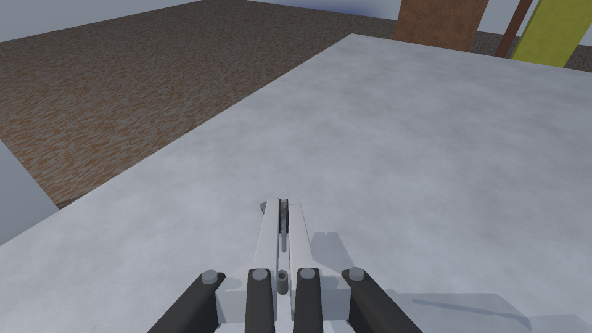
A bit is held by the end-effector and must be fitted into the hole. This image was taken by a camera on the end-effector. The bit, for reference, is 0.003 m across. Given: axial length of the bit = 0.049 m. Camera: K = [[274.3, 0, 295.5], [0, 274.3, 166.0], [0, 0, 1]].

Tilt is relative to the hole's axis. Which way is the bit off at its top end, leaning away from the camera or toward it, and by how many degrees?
Toward the camera, 4°

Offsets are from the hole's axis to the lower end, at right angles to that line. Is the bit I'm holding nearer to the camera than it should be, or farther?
It's farther than it should be.

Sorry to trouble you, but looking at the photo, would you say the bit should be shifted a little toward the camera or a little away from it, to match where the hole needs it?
toward

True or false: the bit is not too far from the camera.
False

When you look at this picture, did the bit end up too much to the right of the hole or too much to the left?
right

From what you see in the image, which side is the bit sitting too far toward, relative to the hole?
The right
